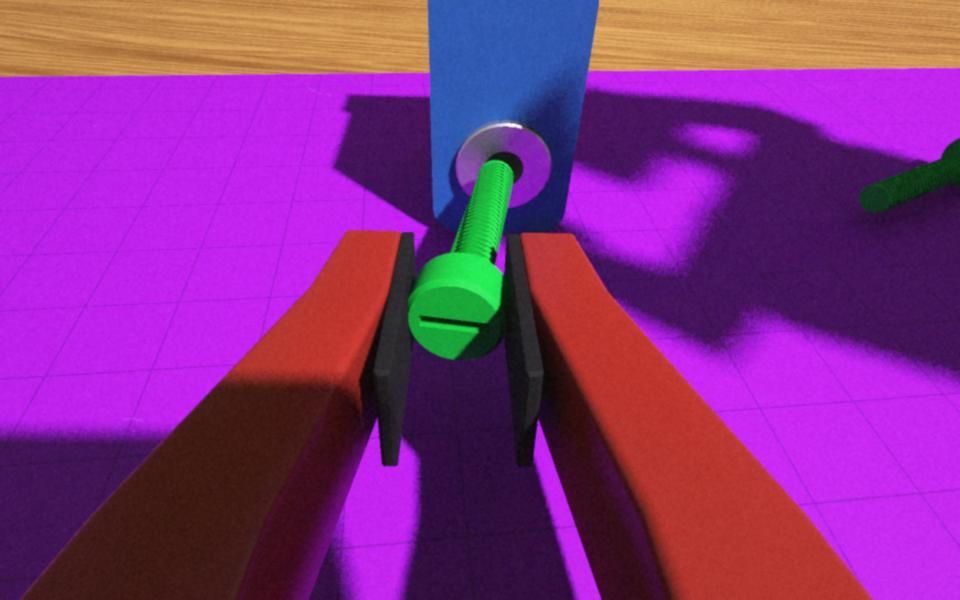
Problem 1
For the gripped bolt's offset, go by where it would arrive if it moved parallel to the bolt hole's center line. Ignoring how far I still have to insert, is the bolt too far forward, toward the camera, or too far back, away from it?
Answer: It's too far forward.

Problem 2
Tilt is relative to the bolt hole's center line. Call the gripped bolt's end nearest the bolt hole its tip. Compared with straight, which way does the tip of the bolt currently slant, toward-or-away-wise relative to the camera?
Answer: Away from the camera

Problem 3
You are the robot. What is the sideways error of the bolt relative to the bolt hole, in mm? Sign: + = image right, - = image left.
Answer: -2 mm

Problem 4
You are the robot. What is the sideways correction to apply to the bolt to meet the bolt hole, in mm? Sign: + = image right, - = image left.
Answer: +2 mm

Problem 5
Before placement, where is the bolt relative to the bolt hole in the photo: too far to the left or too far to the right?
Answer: It's too far to the left.

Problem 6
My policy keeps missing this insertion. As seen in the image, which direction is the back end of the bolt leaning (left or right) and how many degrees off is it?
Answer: Left, 8 degrees
